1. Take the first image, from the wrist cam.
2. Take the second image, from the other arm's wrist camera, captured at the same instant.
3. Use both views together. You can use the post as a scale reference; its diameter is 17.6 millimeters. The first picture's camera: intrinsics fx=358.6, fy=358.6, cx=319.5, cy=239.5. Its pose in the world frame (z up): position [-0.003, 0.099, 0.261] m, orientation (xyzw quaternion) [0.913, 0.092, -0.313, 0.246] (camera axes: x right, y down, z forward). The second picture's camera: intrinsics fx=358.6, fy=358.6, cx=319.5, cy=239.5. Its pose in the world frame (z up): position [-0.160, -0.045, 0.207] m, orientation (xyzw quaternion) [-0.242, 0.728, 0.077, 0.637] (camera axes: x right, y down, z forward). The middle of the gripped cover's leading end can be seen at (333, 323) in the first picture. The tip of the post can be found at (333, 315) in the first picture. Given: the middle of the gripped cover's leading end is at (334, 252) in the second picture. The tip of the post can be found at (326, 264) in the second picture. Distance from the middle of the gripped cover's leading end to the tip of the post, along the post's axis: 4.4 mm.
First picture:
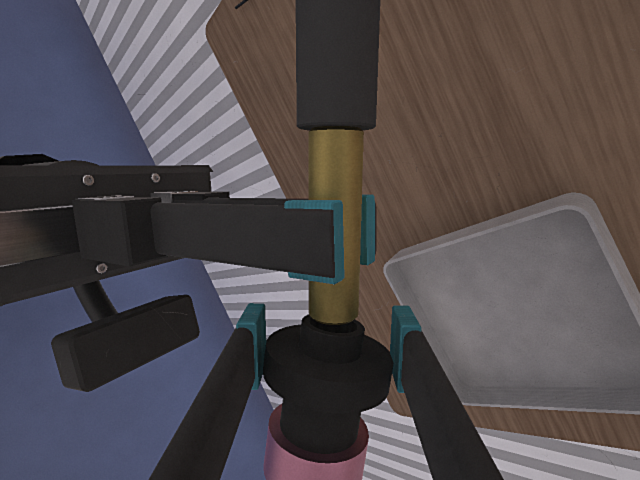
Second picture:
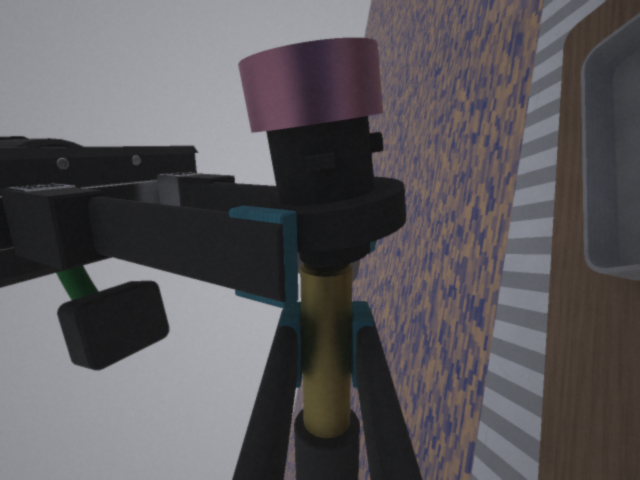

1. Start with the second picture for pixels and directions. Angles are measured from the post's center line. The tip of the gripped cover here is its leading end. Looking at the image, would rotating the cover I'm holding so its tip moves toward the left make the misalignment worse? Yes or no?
No
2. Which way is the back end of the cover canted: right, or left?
It's canted left.
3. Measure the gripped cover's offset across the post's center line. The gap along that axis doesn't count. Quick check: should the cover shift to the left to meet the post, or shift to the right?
It should shift to the left.
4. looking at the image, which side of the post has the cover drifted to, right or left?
right
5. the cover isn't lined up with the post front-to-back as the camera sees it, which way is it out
forward, toward the camera
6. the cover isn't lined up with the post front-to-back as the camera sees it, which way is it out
forward, toward the camera
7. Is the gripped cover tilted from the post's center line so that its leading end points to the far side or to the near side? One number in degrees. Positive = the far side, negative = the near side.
+4
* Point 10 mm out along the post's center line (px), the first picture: (333, 341)
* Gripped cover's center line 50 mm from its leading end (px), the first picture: (315, 447)
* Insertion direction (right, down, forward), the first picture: [0.00, -0.98, -0.21]
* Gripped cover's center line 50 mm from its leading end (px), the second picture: (312, 88)
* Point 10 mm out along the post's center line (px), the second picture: (326, 234)
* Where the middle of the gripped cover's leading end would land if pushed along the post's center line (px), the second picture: (334, 265)
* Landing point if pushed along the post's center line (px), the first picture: (333, 311)
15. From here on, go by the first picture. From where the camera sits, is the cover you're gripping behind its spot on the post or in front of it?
Behind
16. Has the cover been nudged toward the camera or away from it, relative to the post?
Away from it
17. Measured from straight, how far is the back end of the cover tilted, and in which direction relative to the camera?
5°, toward the camera
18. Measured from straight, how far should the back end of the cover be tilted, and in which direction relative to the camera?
5°, away from the camera
